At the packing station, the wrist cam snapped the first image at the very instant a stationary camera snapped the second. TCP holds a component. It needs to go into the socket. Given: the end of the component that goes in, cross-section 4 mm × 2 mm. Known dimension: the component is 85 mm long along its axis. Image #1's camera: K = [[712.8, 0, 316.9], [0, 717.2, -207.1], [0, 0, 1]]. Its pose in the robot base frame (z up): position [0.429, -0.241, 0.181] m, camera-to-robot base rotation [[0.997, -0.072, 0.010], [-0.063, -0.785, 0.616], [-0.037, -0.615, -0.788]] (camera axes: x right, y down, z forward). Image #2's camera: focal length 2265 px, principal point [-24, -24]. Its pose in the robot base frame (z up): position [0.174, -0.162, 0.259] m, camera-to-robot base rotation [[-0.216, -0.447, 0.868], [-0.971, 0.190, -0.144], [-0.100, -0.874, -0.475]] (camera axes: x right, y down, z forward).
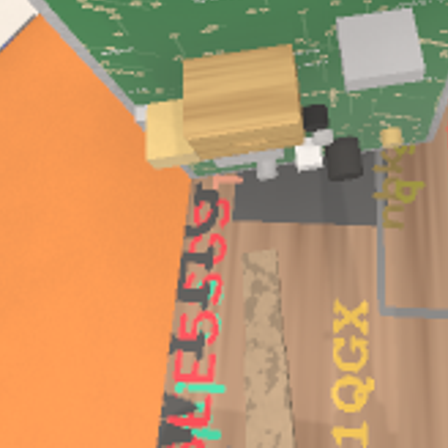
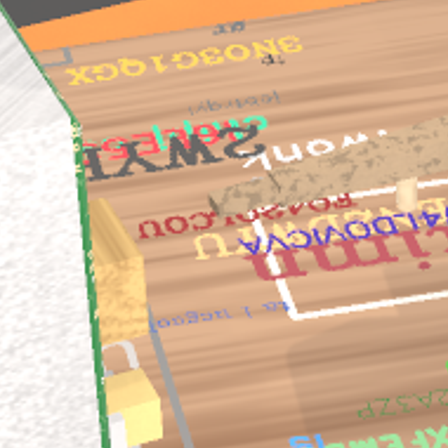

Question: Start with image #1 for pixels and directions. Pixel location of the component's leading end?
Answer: [259, 252]
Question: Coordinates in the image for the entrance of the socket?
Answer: [248, 142]
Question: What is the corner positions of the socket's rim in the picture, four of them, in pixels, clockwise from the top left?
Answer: [229, 143], [264, 137], [265, 142], [232, 147]
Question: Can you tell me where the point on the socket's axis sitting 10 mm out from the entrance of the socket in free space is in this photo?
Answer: [254, 229]
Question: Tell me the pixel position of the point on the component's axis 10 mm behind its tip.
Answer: [266, 361]
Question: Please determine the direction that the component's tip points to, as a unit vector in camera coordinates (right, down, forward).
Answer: [-0.12, -0.77, 0.63]
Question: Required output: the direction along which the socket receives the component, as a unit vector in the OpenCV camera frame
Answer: [-0.13, -0.78, 0.61]
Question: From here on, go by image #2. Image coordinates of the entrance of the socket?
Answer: [128, 264]
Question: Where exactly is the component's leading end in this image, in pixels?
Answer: [213, 205]
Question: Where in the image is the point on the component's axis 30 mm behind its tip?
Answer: [417, 150]
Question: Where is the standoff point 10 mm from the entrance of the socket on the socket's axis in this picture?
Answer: [197, 246]
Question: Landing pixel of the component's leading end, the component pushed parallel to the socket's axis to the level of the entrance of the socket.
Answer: [123, 228]
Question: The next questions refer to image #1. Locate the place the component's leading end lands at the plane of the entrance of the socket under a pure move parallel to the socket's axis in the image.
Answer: [251, 132]
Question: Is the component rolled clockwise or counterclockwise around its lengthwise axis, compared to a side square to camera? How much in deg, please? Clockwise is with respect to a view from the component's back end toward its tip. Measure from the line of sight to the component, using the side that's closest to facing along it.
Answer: Hard to tell from this view: probably between 28° clockwise and 9° counterclockwise. A closer look or another angle would help.
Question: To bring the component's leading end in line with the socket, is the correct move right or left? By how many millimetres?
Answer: 0 mm
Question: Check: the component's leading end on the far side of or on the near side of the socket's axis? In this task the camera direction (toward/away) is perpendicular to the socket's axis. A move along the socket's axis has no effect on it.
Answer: Near side
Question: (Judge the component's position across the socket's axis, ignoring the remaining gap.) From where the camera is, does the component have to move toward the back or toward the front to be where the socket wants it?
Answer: back
